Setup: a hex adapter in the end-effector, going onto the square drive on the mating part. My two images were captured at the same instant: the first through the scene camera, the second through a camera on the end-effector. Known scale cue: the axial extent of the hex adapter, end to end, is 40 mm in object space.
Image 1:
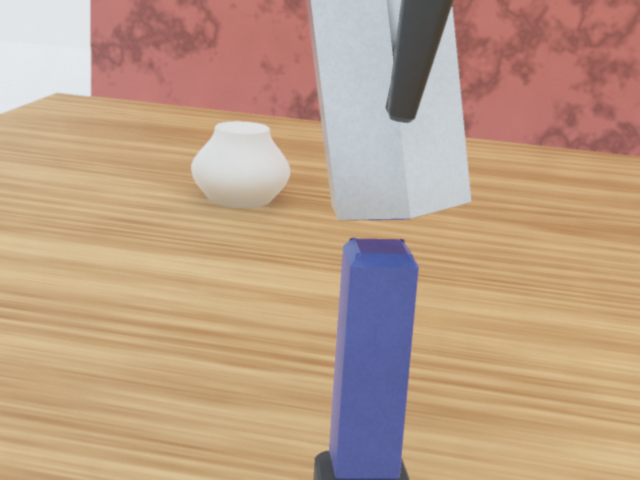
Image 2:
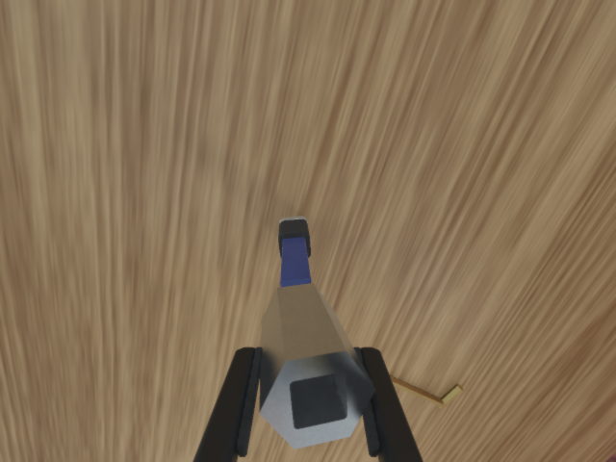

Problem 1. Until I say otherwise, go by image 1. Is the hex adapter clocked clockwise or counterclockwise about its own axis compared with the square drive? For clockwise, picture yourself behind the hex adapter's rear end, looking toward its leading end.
clockwise

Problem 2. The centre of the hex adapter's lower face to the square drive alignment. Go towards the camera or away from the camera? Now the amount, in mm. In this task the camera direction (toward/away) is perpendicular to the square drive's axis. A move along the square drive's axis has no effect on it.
0 mm

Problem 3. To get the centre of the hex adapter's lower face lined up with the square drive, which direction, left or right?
left

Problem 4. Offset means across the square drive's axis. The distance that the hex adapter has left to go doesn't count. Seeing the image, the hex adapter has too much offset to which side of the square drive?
The right

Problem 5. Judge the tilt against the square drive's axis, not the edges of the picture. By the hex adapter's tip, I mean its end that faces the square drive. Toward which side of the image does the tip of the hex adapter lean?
Right

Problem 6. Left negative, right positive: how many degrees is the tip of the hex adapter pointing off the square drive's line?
11°

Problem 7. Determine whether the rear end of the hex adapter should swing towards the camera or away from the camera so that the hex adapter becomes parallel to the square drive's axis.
towards

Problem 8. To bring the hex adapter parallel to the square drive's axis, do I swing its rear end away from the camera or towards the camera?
towards
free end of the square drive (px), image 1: x=380, y=246
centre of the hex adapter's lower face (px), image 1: x=399, y=205
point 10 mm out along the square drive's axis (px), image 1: x=385, y=194
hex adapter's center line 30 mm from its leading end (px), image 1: x=381, y=40
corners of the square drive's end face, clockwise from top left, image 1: x=349, y=236, x=403, y=237, x=413, y=256, x=356, y=254
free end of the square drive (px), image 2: x=297, y=295
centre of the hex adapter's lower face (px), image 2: x=297, y=314
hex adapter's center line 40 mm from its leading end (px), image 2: x=319, y=400
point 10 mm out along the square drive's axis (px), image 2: x=297, y=311
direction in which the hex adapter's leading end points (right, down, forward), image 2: [-0.16, -0.19, 0.97]
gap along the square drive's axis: 8 mm
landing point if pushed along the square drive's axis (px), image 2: x=297, y=301
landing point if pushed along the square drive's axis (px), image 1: x=396, y=246
